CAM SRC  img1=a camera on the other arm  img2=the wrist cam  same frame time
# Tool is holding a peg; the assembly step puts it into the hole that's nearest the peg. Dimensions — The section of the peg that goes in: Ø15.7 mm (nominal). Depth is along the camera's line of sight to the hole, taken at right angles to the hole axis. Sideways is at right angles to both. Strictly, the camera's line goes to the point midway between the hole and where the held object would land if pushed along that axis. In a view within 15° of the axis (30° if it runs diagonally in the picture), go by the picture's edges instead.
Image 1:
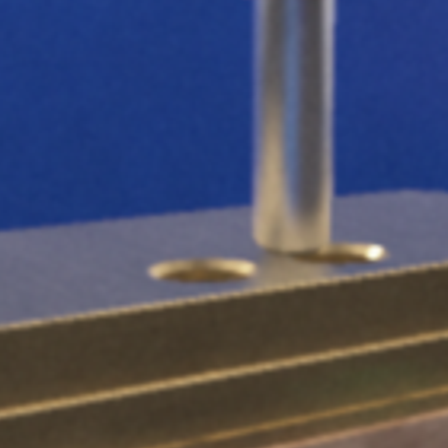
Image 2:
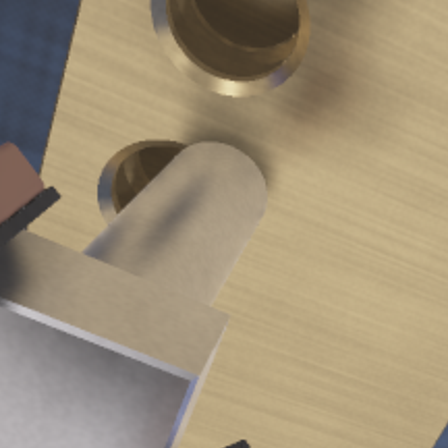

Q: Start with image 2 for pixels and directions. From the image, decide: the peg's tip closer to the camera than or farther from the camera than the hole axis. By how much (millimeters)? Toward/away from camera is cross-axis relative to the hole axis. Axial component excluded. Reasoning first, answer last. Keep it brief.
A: Image 2: tip at (220, 187), hole at (169, 205)
Image 1: tip at (292, 248), hole at (335, 253)
Let g be the gap along the axis, d the offset away from image 2's camera, and s the offset to the right in image 2
s ≈ 5.6 mm
In image 2 it looks -6.2 mm out along the axis: 0.49 g + 0.87 d - 0.03 s = -6.2
In image 1 it looks 1.0 mm out along the axis: 0.98 g + 0.1 d + 0.17 s = 1.0
Solving: g = 0.8 mm, d = -7.4 mm
Final answer: Closer, 7.4 mm
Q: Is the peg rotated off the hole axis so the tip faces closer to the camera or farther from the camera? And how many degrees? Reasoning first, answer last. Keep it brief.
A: Tip at (220, 187)
50 mm back along its center line: (106, 337)
If it were straight, that would be at (141, 375)
The difference has a component of 20.0 px closer to the camera
At about 7.23 px/mm, that's 20.0 / 7.23 = 2.8 mm
Its tail end leans asin(2.8 / 50) = 3° that way, so its tip points farther from the camera
Final answer: Farther, 3°
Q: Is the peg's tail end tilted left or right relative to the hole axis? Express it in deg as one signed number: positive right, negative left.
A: -6
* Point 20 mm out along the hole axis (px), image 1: (337, 159)
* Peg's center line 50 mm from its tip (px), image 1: (294, 8)
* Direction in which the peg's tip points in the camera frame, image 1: [0.00, 0.93, 0.36]
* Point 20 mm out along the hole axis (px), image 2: (138, 267)
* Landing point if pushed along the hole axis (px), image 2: (220, 185)
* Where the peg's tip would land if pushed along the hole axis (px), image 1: (292, 251)
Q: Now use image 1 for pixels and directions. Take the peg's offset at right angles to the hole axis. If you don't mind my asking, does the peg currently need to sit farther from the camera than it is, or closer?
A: closer
